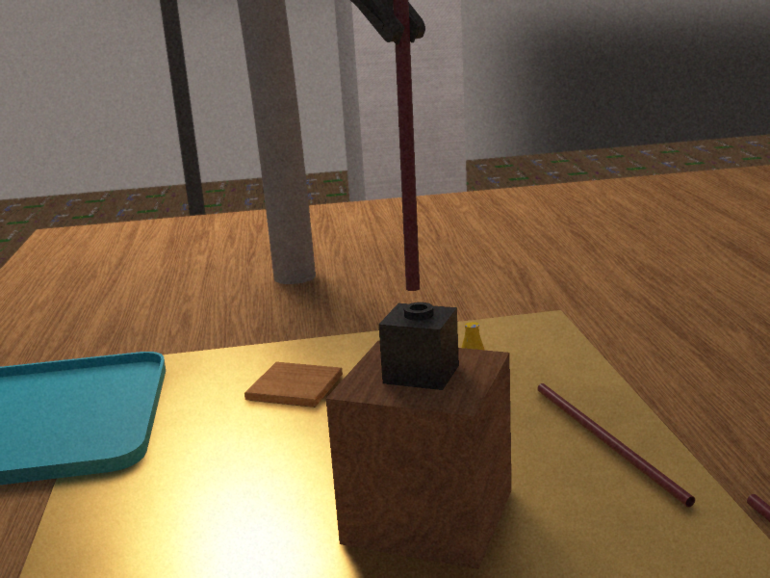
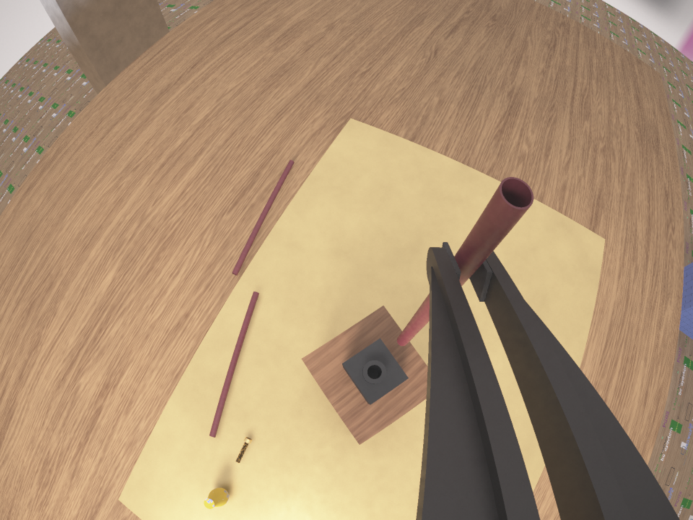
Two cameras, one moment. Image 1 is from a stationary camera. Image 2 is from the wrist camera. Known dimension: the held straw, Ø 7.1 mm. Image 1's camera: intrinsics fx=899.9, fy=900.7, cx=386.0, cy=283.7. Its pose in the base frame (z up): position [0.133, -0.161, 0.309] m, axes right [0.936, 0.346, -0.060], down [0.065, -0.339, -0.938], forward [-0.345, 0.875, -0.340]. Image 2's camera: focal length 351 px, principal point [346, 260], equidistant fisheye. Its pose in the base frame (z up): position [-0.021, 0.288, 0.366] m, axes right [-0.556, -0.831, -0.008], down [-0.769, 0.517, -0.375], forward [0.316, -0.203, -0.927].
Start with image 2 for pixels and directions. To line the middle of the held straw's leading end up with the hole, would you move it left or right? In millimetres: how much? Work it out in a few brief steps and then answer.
Tip at [402, 340], hole at [374, 372]
Gap along the axis ≈ 19.8 mm
Pushed straight in, it lands at [398, 345]
Its miss has a component of 24.3 px right
Scale that way ≈ 1.49 px/mm
Offset = 24.3 / 1.49 = 16.3 mm
So: left, 16.3 mm
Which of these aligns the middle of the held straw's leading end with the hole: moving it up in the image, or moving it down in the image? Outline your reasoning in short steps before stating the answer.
Tip at [402, 340], hole at [374, 372]
Gap along the axis ≈ 19.8 mm
Pushed straight in, it lands at [398, 345]
Its miss has a component of 26.5 px up in the image
Scale that way ≈ 1.47 px/mm
Offset = 26.5 / 1.47 = 18.0 mm
So: down
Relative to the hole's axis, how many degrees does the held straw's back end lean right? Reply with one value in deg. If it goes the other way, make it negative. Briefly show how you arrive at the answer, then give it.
Tip at [402, 340]
50 mm back along its center line: [416, 324]
If it were straight, that would be at [417, 324]
The difference has a component of 1.4 px left
At about 2.02 px/mm, that's 1.4 / 2.02 = 0.7 mm
Its back end leans asin(0.7 / 50) = 1° that way, so its tip points right
So: -1
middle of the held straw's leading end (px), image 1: [412, 288]
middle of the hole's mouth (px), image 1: [418, 307]
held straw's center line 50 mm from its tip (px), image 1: [408, 192]
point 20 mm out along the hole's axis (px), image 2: [376, 369]
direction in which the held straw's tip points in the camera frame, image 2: [0.02, 0.37, 0.93]
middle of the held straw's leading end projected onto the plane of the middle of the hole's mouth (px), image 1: [414, 324]
